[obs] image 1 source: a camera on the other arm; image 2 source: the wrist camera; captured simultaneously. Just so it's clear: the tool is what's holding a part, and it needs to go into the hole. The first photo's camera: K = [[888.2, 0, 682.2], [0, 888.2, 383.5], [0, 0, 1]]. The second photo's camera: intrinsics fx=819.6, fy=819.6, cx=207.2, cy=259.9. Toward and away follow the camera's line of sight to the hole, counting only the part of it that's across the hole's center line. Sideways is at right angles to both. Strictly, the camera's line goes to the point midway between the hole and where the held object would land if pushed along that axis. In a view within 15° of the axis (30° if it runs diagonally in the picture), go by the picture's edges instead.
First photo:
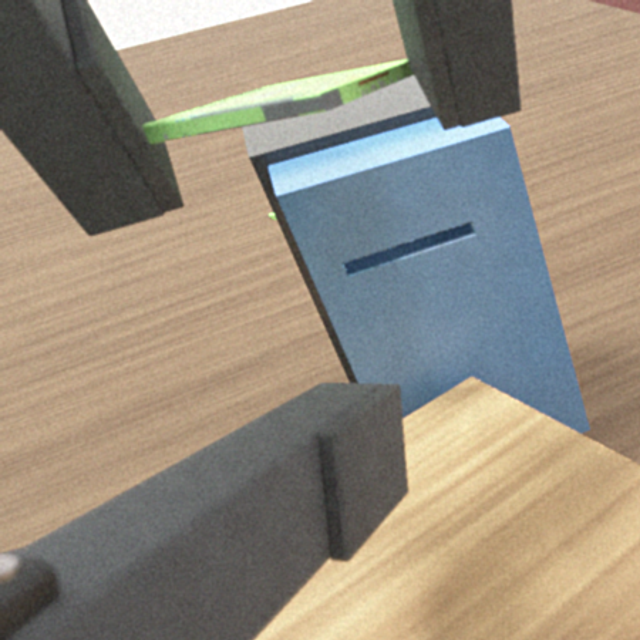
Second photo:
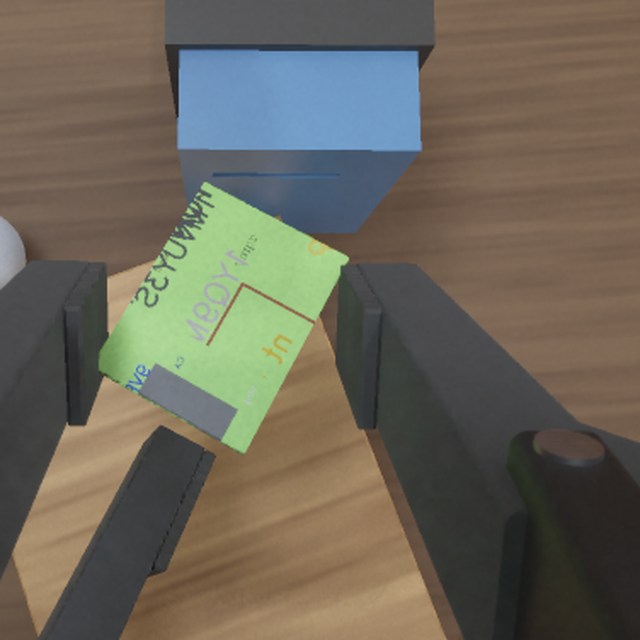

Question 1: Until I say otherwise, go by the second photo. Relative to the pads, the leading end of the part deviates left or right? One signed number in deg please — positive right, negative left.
29

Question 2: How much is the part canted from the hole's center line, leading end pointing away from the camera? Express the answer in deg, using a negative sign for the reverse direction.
12

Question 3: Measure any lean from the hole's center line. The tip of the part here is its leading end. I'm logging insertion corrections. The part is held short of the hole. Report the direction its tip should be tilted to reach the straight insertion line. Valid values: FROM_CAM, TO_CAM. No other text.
TO_CAM

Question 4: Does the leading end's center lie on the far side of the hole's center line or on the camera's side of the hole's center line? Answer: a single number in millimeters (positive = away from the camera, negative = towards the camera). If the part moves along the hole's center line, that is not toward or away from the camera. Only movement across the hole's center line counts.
-36

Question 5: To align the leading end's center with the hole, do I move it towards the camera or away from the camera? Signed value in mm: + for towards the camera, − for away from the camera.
-36

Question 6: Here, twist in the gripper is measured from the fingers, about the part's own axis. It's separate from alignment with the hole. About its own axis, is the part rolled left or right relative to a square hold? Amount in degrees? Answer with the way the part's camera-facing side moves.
Right, 3°

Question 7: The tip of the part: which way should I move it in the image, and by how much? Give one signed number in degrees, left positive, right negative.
28°

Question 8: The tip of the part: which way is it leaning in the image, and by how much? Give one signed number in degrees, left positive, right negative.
-28°

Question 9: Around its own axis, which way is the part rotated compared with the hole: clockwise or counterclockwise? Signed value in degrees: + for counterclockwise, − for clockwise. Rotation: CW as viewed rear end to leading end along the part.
0
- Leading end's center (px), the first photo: [341, 79]
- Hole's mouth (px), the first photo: [410, 248]
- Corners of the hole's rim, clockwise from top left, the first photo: [343, 263], [471, 222], [474, 234], [348, 275]
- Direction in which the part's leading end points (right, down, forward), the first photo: [0.07, -0.45, 0.89]
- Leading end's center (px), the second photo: [275, 221]
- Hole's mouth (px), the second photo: [275, 175]
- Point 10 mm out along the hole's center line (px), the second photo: [275, 225]
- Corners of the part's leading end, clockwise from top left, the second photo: [205, 181], [349, 257], [346, 261], [204, 186]
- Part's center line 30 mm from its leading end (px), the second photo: [173, 398]
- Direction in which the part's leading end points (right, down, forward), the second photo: [0.49, -0.82, 0.29]
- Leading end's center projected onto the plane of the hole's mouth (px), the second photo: [275, 111]
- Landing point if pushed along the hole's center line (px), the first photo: [327, 58]
